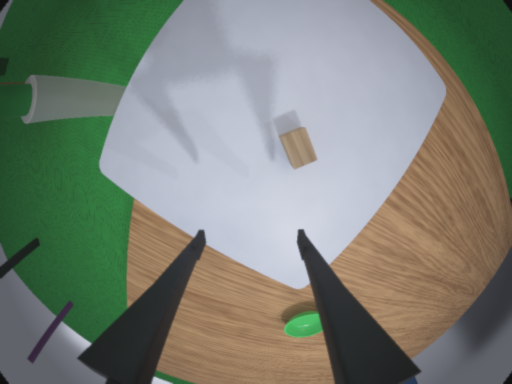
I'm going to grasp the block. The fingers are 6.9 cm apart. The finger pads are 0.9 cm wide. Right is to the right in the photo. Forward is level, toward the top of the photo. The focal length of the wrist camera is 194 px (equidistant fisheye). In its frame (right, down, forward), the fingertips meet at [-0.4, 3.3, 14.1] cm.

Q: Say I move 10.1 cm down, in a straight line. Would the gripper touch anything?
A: Yes.
